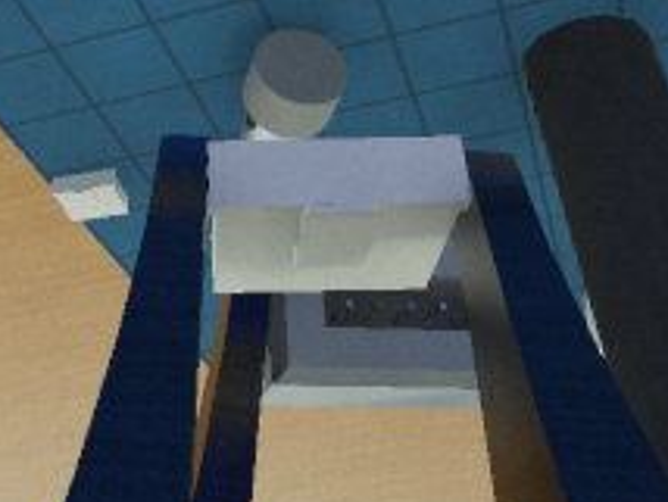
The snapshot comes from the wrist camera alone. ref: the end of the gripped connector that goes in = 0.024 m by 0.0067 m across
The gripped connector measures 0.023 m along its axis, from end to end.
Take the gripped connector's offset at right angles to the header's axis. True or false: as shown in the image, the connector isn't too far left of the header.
False
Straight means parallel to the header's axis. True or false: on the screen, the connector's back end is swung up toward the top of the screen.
True
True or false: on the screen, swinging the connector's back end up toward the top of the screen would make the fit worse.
True
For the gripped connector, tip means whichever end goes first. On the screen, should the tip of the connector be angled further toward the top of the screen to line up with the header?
Yes
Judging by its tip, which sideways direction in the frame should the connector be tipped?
Left
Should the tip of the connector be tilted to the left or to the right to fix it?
The tip should be tilted to the left.
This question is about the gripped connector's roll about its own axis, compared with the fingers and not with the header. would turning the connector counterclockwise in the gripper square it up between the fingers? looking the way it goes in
no
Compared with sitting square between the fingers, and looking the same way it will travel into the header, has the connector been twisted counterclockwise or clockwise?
counterclockwise
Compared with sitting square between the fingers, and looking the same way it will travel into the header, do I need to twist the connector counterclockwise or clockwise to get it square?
clockwise
